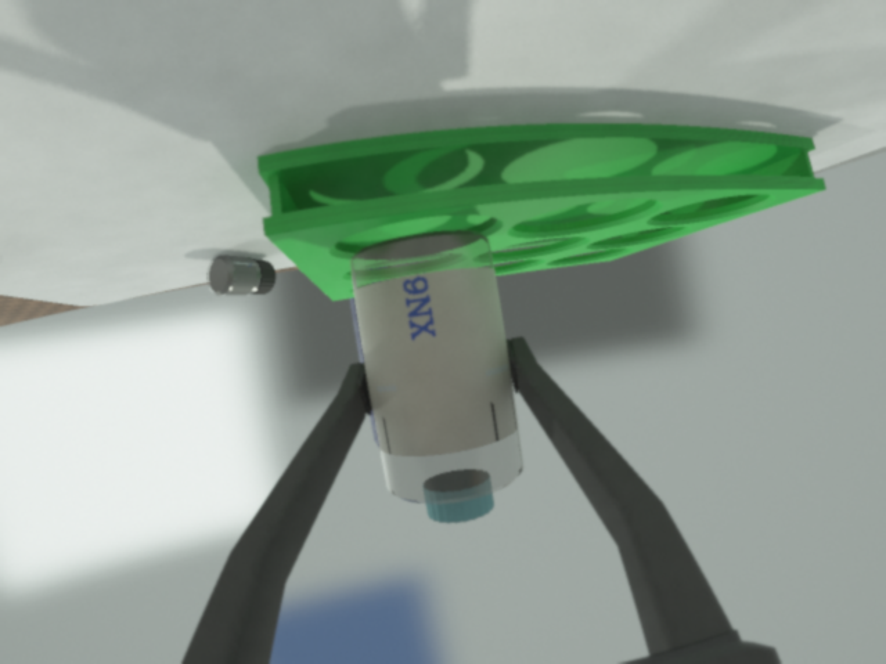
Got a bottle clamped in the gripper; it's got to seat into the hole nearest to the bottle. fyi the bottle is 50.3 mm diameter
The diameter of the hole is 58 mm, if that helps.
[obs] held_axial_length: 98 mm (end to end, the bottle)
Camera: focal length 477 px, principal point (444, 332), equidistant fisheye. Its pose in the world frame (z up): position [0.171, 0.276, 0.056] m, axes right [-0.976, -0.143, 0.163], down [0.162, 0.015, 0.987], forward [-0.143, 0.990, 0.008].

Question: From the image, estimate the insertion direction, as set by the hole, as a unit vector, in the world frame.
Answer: [0.00, 0.00, -1.00]
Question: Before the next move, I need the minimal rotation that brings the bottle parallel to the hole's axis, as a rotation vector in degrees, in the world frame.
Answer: [0, 0, 0]
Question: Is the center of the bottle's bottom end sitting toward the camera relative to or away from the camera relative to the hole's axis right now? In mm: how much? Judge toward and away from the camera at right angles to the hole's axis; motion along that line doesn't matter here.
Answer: Unclear from this view: probably between 6 mm toward and 5 mm away. A closer look or another angle would help.
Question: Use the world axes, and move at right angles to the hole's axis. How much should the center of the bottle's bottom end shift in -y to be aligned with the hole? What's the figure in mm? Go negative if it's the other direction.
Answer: 2
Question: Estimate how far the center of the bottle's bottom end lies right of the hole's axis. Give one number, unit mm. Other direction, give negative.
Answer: 0
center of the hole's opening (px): (416, 239)
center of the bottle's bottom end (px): (418, 246)
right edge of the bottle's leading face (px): (482, 236)
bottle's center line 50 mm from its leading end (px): (440, 385)
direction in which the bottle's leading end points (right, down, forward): [-0.16, -0.99, -0.01]
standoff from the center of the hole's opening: 2 mm
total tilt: 0°
